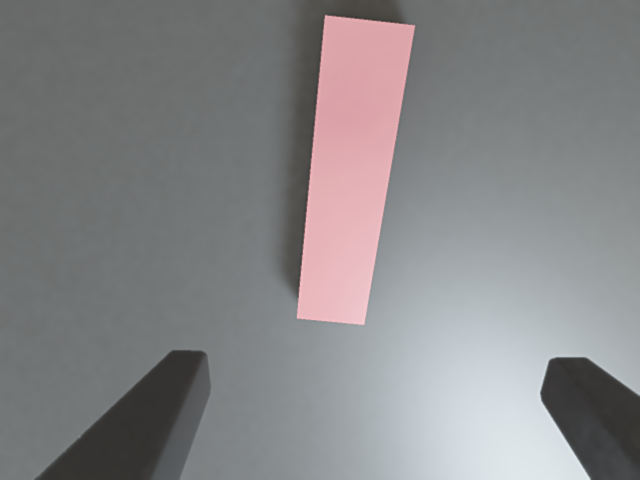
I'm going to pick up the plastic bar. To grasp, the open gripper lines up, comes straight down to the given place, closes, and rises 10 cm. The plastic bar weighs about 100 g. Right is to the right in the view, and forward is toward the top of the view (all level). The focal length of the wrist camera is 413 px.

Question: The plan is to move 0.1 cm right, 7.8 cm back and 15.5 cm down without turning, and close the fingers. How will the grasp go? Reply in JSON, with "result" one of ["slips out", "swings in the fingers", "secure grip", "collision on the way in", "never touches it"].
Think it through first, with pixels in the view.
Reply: Open fingertips: (290, 300) and (396, 302)
Their height above the table: 0.4 cm
Way in: clear.
The fingers overlap it by 1.4 cm from their tips.
Width at the pads: 3.9 cm
Once gripped, the pads press on it head-on.
Weight: about 100 g
Center of mass: (346, 188), 7.5 cm horizontally from the middle of where it's gripped
The pads can hold that.
Answer: {"result": "secure grip"}

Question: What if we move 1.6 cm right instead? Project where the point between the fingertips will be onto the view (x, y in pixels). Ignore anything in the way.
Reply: (459, 376)

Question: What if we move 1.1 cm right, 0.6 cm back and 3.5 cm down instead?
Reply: (399, 305)
